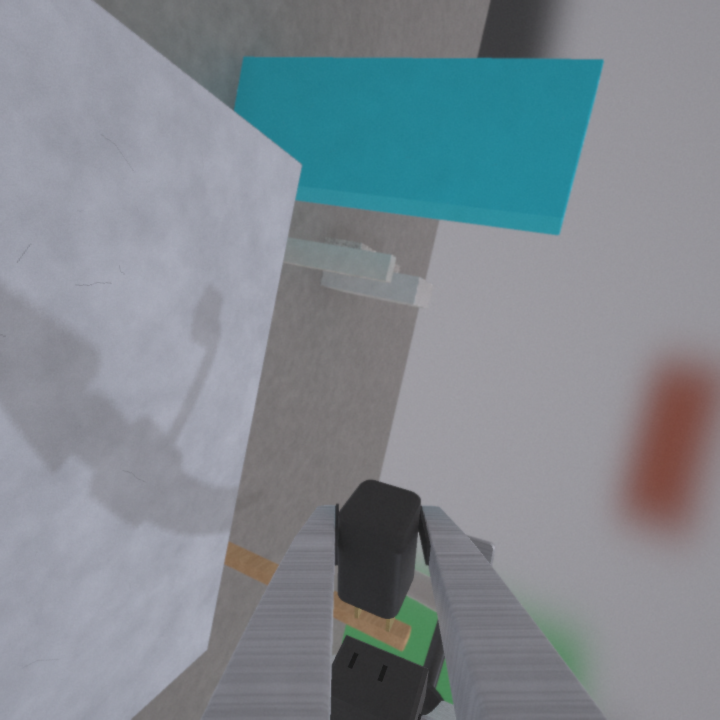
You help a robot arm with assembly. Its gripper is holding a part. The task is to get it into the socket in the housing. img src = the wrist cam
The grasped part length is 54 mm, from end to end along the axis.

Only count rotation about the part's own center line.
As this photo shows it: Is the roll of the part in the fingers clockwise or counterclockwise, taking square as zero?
clockwise
